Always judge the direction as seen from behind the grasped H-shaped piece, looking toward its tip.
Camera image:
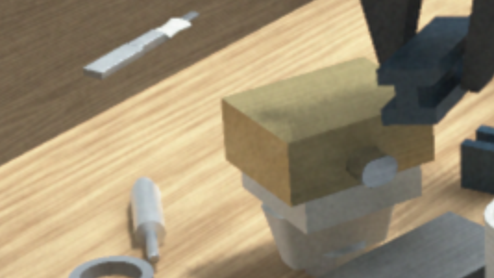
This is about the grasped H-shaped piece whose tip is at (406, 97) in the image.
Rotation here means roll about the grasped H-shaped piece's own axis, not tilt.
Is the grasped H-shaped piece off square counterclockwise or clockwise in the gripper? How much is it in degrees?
clockwise, 15°

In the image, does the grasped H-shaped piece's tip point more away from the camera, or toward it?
toward

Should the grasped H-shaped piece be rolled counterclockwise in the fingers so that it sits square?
yes
